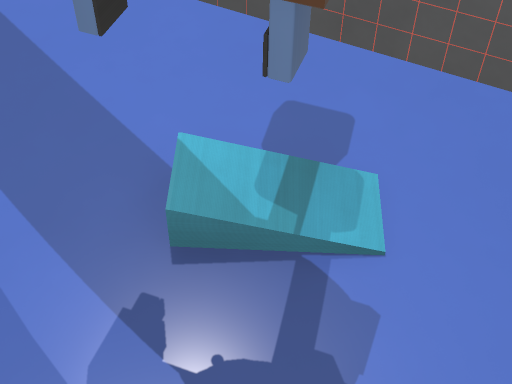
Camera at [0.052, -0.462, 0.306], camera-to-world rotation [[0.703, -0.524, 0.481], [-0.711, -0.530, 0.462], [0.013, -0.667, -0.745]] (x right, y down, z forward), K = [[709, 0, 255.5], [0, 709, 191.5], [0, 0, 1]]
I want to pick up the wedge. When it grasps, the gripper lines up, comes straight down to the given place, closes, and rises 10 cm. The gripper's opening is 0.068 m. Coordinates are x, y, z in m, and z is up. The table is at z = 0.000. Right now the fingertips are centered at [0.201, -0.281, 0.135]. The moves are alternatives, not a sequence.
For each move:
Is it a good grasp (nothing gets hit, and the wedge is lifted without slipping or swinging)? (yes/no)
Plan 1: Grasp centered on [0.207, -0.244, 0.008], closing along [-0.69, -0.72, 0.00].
yes
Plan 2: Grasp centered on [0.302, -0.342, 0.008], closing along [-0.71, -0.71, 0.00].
no
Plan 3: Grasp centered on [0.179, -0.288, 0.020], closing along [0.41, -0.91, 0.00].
no
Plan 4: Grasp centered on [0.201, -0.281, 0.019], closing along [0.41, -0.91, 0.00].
no
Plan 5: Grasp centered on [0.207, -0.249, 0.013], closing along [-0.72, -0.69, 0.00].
yes
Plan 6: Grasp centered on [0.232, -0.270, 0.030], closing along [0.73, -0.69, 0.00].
no
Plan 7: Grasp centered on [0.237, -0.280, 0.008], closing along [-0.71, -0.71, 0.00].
yes
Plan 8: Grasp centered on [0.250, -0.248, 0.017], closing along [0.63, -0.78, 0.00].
no
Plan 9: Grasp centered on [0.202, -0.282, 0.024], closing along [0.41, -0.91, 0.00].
no
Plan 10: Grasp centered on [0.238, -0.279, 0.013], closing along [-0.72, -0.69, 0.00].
yes
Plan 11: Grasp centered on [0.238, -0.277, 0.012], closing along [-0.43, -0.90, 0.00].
no
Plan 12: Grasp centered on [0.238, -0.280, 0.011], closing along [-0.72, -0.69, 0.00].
yes
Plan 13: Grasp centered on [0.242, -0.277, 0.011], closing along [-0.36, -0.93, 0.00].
no
